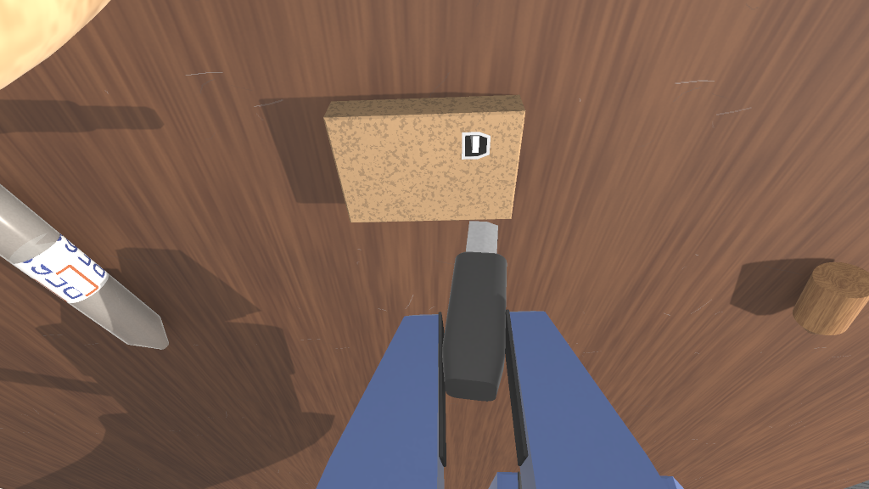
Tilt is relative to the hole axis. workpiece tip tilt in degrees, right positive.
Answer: 8
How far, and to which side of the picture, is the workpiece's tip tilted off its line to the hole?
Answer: 8° to the right
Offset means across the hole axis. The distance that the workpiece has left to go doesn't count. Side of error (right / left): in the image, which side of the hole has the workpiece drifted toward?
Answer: Left
